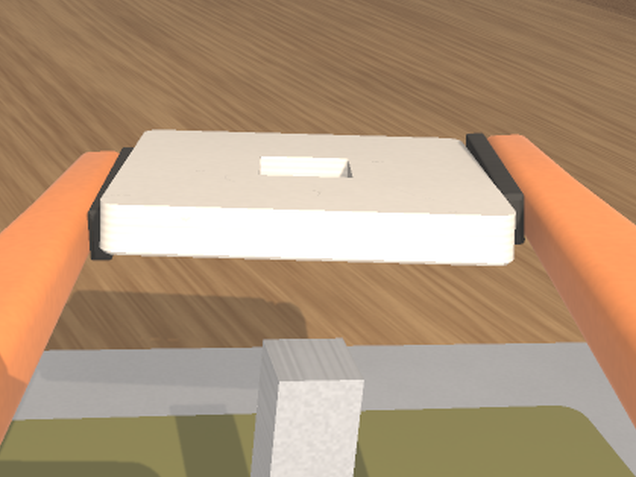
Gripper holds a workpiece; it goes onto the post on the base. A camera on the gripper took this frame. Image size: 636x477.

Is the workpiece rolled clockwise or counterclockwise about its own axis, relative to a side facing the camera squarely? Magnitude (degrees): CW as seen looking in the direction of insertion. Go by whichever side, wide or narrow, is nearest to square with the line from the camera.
counterclockwise, 1°
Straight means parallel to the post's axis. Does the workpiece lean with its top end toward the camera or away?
away
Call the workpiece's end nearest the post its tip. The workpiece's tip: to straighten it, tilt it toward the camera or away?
Away, by 7°.
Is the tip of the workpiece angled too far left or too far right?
Too far right
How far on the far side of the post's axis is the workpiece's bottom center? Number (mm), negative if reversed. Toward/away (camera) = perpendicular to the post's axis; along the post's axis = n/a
1.6
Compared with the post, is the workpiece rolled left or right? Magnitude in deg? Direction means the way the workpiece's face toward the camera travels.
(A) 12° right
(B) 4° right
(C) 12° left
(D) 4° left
C
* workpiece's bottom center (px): [303, 210]
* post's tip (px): [312, 358]
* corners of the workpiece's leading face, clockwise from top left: [145, 167], [457, 176], [516, 267], [96, 255]
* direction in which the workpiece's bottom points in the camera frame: [-0.03, 0.99, 0.11]
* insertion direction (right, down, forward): [-0.09, 0.97, 0.24]
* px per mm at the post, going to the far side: 5.0
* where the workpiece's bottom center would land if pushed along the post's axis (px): [290, 348]
